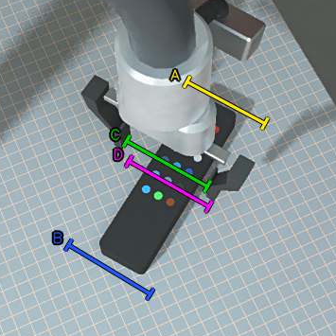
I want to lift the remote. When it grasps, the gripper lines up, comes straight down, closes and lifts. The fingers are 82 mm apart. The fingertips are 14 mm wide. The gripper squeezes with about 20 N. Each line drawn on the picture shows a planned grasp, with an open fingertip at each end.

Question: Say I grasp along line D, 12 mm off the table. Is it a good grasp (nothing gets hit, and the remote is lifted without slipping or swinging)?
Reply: Yes
